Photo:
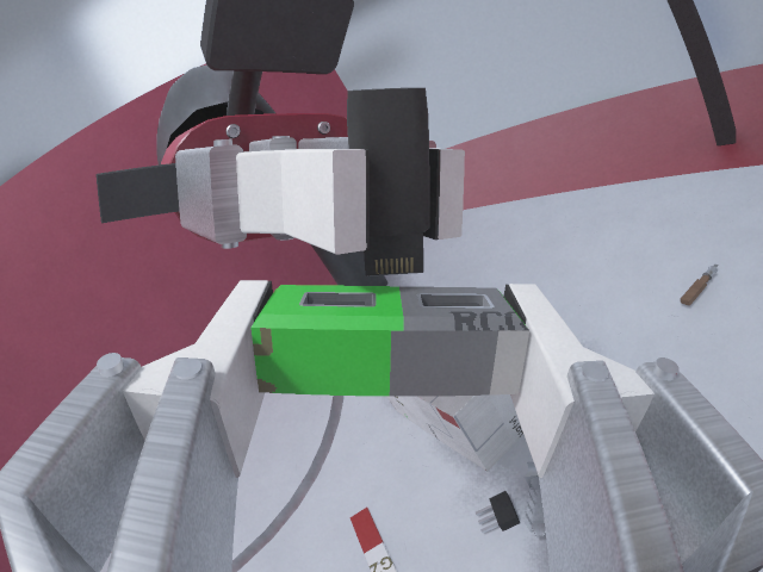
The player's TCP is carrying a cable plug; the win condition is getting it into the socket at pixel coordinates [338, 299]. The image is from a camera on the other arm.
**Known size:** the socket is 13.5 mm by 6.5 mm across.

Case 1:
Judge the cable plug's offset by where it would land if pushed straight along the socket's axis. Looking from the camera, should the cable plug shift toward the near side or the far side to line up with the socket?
Near side
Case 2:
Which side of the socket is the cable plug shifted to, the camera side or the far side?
The far side, 13.8 mm.
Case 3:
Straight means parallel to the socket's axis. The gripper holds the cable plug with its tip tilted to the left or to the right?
The tip is tilted to the right.
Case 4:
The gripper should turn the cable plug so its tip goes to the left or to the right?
So the tip goes to the left.
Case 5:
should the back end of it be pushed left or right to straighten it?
right
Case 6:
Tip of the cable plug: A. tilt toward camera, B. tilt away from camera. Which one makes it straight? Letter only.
A
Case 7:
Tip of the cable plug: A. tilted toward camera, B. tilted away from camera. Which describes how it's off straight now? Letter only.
B
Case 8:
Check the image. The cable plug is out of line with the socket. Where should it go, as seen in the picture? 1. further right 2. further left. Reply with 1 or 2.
2
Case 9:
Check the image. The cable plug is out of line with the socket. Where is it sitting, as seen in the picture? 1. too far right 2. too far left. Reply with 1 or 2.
1
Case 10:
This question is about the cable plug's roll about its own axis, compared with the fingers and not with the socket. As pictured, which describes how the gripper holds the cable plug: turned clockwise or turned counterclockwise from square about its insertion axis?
It's held turned clockwise from square.
